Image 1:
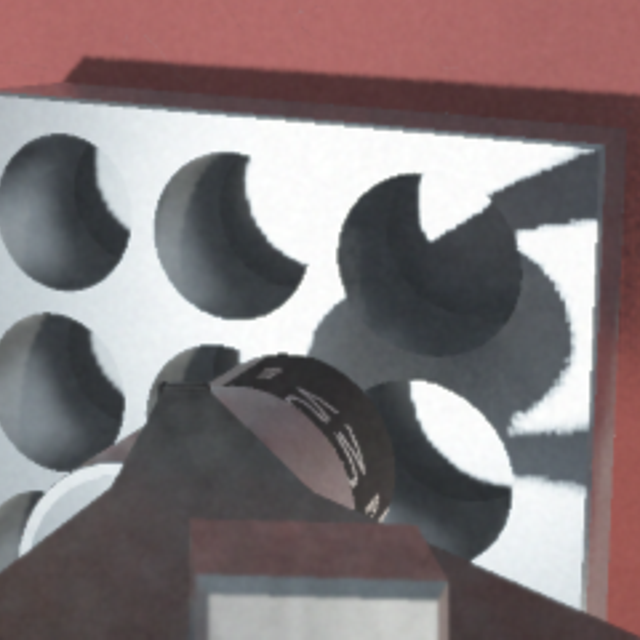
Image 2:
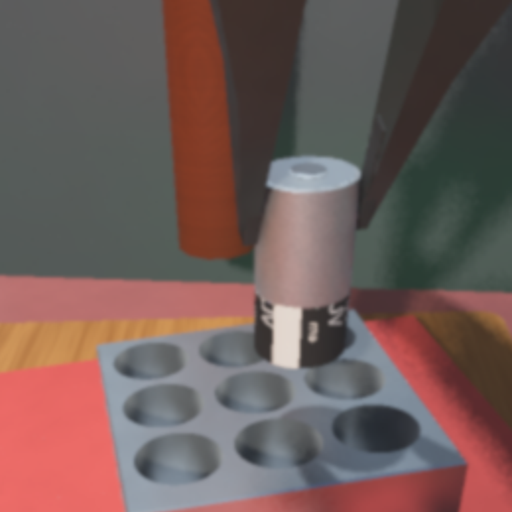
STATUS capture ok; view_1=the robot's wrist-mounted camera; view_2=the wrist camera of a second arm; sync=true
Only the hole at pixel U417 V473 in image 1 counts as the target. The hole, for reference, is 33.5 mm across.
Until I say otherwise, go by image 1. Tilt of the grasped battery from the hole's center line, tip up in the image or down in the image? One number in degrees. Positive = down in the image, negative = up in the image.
+1

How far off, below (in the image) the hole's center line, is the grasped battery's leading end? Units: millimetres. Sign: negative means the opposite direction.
-11

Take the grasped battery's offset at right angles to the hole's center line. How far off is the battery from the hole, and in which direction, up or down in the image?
11 mm up
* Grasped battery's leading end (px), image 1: (295, 454)
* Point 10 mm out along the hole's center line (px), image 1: (402, 491)
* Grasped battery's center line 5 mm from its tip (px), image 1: (285, 463)
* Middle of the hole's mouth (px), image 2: (278, 442)
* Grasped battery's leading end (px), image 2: (299, 346)
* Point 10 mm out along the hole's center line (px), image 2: (278, 420)
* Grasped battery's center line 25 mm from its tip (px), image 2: (302, 281)
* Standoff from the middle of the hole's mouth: 32 mm
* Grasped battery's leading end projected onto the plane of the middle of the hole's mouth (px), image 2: (297, 421)
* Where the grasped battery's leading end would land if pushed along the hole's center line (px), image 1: (353, 400)

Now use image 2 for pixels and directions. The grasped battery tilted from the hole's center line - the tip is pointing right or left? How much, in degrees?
1 degree left
